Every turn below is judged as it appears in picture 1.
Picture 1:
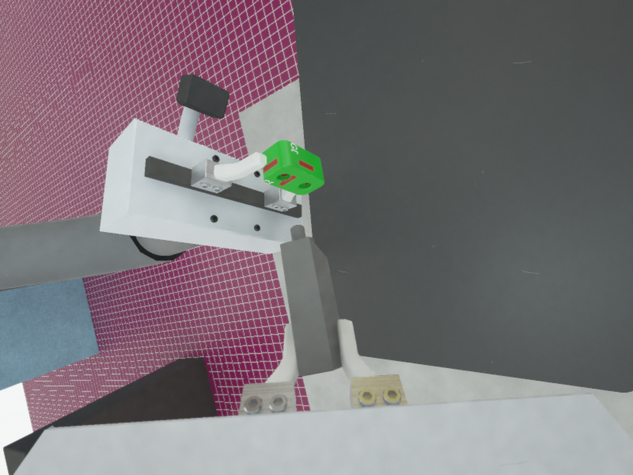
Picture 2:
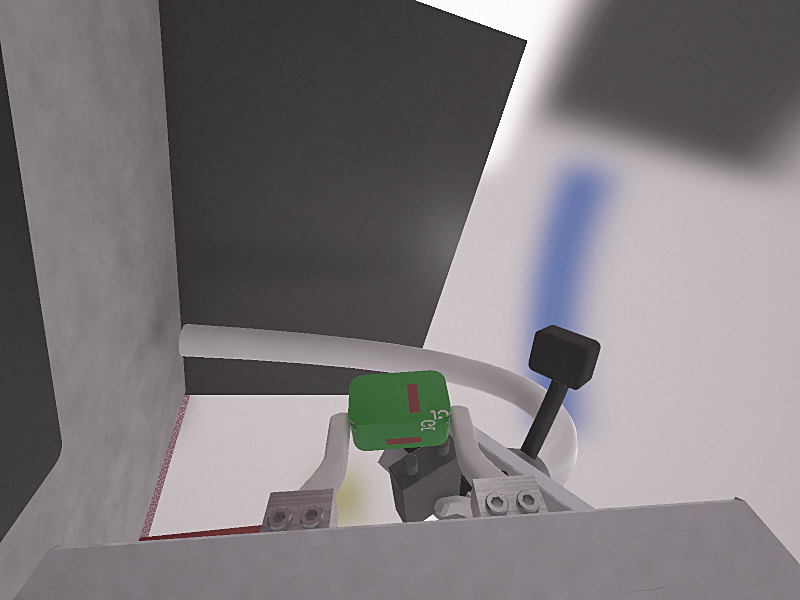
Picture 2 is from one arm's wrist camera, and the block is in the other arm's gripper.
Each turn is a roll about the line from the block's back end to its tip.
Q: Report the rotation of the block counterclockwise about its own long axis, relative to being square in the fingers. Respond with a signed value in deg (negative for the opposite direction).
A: 14.4
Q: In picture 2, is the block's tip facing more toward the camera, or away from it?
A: Toward
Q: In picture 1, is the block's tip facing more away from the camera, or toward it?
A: Away
